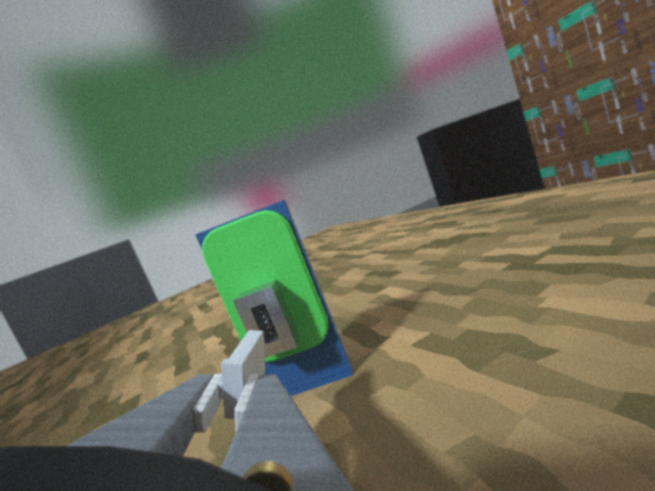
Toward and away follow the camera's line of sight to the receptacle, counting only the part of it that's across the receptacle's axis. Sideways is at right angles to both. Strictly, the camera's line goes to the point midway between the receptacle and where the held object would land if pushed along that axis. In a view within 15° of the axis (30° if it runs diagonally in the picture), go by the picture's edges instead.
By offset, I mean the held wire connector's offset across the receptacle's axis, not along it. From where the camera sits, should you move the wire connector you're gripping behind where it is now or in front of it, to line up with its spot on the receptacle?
In front

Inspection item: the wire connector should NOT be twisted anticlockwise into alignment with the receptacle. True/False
False

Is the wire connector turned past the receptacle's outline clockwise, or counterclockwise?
clockwise

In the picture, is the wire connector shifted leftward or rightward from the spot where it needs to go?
It's shifted rightward.

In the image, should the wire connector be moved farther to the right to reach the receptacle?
No

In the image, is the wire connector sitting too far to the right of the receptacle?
Yes

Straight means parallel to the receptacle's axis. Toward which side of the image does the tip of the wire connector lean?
Right

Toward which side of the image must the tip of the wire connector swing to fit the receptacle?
Left

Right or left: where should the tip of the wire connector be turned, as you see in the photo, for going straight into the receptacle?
left

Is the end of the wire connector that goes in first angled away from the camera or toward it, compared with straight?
toward

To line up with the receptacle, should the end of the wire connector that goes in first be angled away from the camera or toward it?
away

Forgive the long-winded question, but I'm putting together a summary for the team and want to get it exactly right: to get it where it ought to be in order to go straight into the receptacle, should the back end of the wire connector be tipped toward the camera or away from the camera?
Toward
